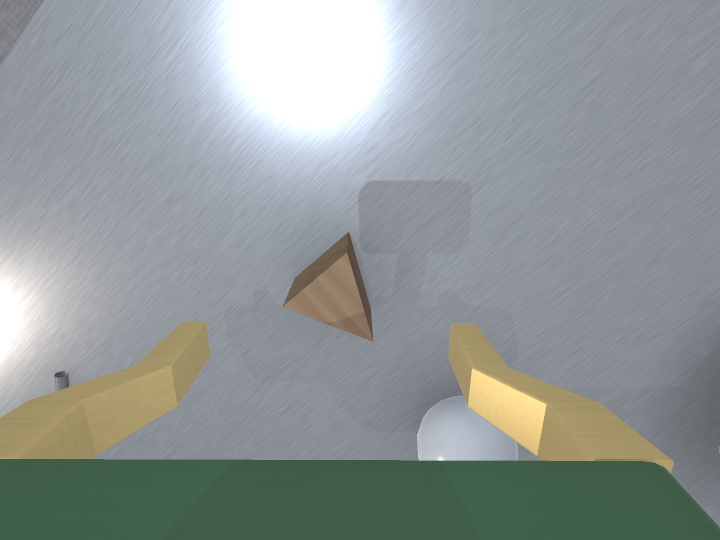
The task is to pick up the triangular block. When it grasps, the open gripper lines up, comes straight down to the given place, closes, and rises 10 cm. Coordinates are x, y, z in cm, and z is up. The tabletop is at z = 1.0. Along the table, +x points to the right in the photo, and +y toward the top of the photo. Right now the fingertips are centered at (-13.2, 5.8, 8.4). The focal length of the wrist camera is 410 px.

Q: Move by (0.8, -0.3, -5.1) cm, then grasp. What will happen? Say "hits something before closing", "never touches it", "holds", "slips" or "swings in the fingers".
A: holds

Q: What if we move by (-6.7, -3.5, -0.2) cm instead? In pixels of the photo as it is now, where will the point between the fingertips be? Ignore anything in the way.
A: (163, 417)

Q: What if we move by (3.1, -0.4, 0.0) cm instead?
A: (413, 348)

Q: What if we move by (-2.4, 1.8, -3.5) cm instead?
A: (278, 265)

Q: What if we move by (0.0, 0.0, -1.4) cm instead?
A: (331, 323)
